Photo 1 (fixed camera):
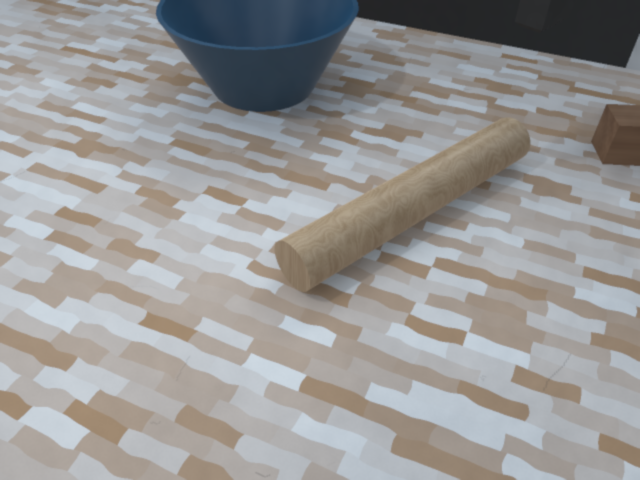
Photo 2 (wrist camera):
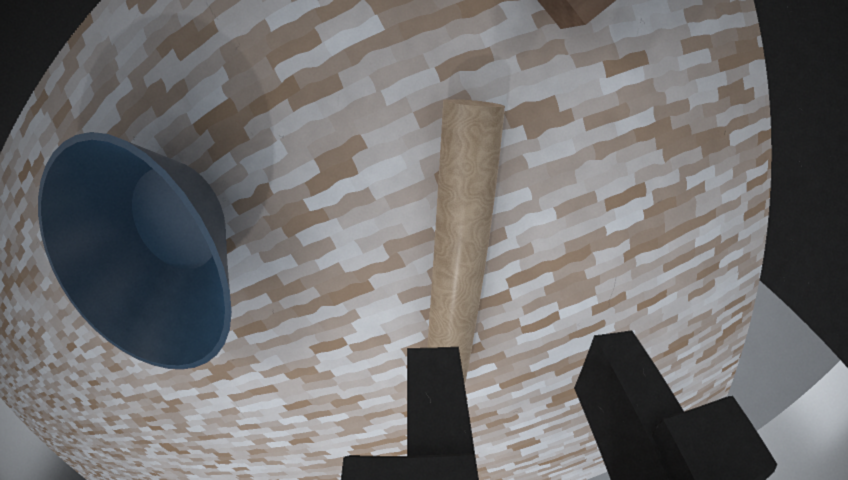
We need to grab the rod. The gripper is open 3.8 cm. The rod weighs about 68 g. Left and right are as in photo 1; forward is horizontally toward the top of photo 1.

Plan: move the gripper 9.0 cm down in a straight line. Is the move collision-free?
Yes
